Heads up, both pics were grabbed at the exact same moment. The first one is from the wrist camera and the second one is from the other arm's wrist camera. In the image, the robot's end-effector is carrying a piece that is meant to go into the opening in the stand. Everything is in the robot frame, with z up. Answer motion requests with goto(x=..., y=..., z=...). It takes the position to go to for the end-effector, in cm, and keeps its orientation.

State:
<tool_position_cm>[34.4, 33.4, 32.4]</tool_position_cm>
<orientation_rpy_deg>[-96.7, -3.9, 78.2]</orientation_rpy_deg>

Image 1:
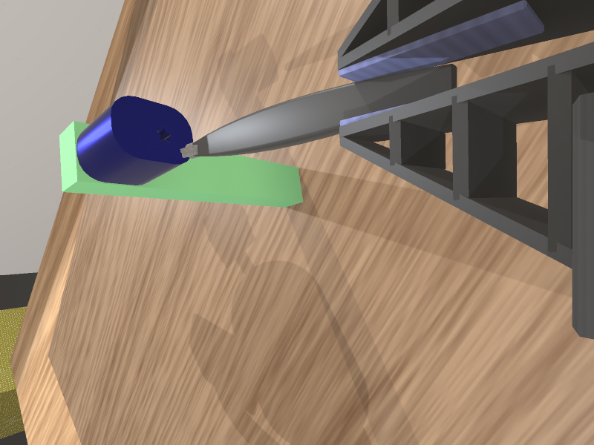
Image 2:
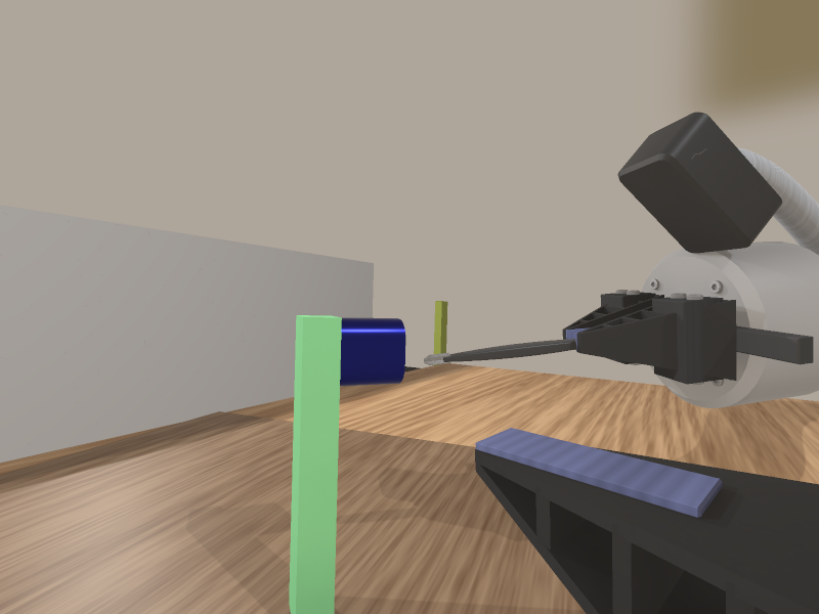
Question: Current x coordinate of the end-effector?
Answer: 34.4 cm
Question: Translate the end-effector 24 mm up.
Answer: goto(x=34.4, y=33.4, z=34.8)
